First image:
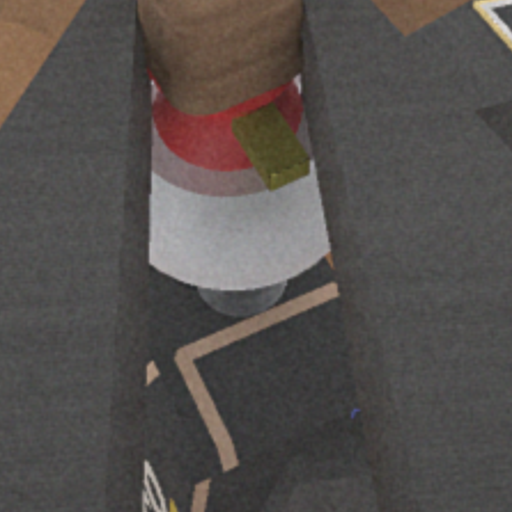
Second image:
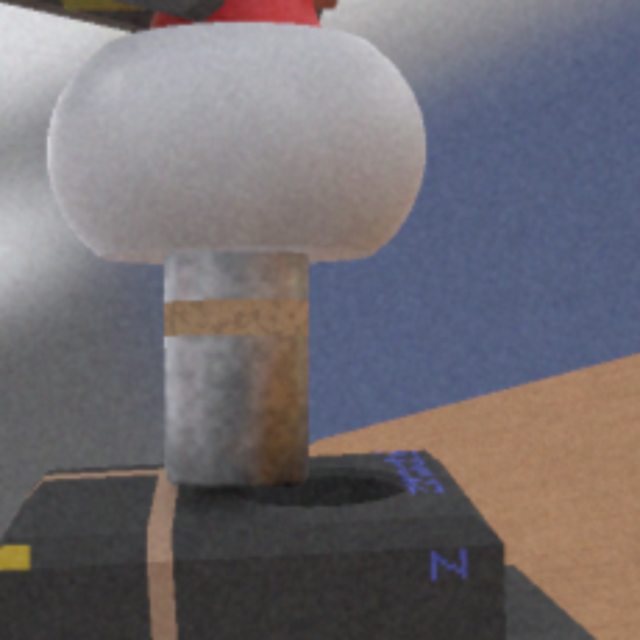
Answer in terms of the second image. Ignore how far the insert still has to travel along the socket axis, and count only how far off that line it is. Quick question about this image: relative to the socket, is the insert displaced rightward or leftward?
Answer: It's displaced leftward.
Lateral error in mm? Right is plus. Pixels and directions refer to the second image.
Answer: -7.2 mm
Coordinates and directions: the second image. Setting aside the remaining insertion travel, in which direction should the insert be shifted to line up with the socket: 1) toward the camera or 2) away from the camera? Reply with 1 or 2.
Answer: 2
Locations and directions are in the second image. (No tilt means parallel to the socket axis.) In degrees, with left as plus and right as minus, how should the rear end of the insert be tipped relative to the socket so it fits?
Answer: +2°
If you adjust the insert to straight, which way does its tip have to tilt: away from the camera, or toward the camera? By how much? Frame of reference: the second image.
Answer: Away from the camera, 7 degrees
